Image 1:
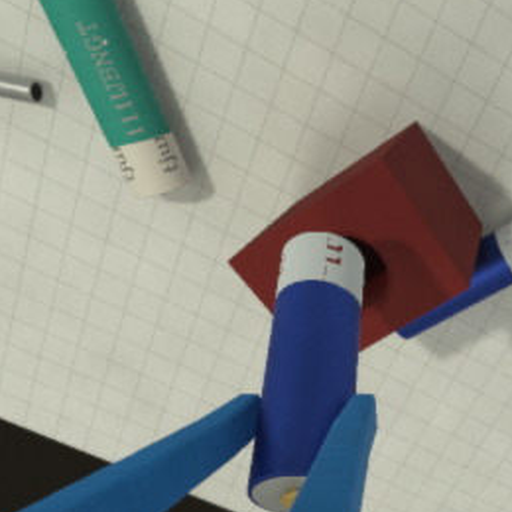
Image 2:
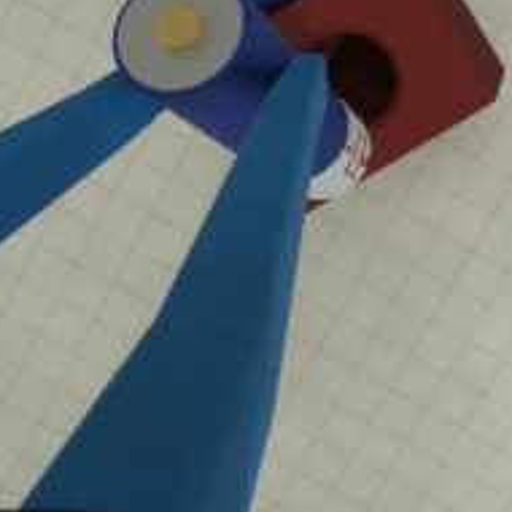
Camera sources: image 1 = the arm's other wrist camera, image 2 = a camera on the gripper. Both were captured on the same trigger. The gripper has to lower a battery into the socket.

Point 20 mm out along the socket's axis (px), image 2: (327, 93)
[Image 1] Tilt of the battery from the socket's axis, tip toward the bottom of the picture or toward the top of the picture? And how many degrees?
26 degrees up
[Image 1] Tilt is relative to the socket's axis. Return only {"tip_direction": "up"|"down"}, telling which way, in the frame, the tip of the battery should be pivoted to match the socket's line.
{"tip_direction": "down"}
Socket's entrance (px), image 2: (345, 82)
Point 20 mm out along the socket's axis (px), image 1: (331, 300)
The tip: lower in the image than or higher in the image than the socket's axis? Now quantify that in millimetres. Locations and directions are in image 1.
13 mm higher
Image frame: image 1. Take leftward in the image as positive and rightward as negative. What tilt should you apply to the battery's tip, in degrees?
-5°
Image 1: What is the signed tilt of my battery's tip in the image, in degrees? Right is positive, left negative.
-5°
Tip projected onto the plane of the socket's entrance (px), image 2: (344, 133)
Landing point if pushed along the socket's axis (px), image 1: (343, 235)
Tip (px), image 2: (323, 152)
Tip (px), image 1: (323, 260)
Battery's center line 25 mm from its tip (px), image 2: (283, 118)
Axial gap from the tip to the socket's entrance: 23 mm
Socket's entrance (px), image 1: (347, 276)
